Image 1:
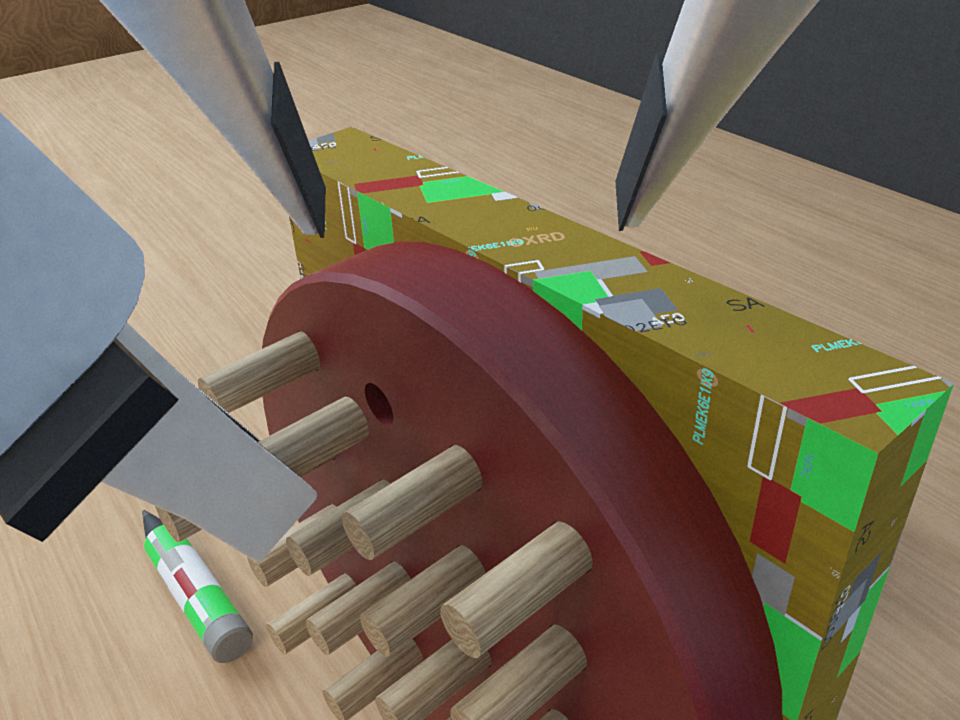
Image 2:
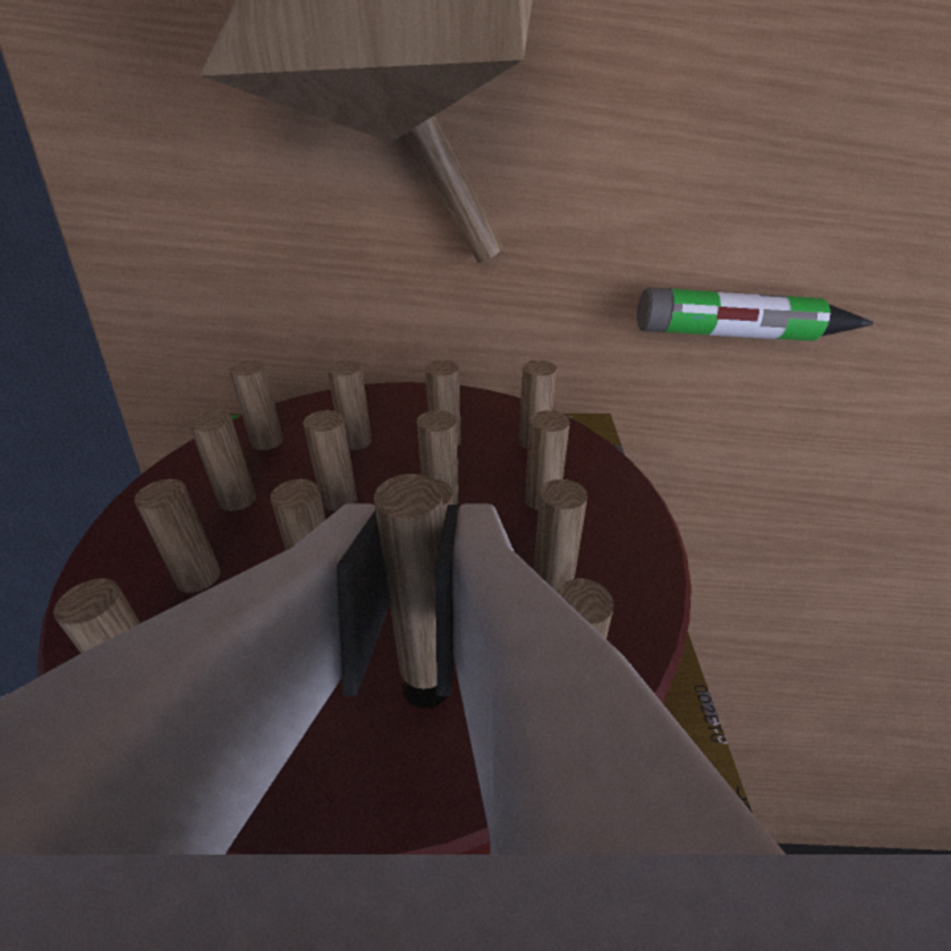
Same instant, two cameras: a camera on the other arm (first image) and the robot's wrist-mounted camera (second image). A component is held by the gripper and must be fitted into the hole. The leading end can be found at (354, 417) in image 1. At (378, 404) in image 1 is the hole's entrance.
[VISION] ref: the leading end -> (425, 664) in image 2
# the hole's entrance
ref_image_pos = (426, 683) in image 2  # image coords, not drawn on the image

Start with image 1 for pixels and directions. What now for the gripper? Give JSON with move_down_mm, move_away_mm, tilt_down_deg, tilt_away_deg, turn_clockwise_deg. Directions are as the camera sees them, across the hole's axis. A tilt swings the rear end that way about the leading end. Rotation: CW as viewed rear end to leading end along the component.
{"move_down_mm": -0.1, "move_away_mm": -0.2, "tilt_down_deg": 0, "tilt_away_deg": 0, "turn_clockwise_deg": 0}
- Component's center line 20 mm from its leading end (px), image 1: (282, 456)
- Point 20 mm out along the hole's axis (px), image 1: (309, 442)
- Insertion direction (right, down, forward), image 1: [0.75, -0.41, 0.52]
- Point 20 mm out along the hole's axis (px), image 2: (421, 629)
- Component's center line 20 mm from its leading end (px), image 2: (419, 606)
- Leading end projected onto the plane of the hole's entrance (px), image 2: (427, 683)
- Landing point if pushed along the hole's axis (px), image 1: (378, 404)
